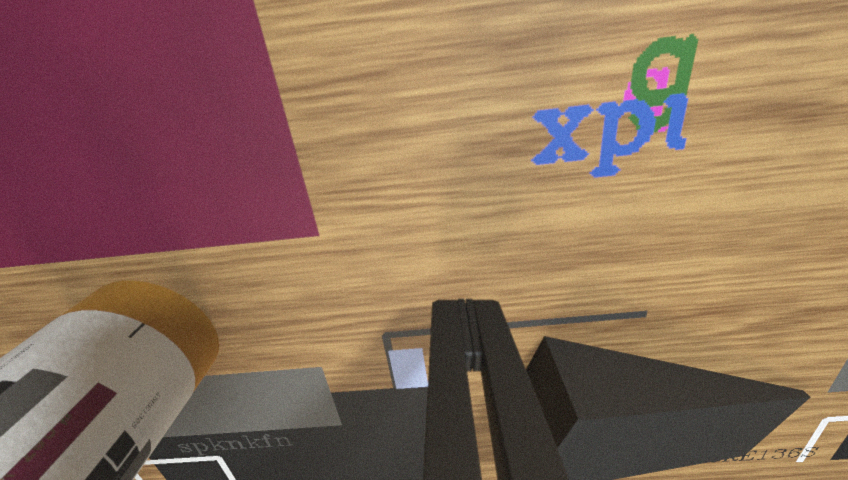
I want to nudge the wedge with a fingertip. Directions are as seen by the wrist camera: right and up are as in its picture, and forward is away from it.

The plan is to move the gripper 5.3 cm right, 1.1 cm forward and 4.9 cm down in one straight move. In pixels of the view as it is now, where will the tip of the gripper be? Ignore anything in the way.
(629, 455)

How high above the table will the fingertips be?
2.6 cm

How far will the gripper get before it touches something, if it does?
About 3.0 cm

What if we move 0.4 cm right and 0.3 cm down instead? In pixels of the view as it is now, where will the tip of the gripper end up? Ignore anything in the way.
(478, 315)

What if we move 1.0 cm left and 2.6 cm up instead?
(430, 213)

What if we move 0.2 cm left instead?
(457, 306)
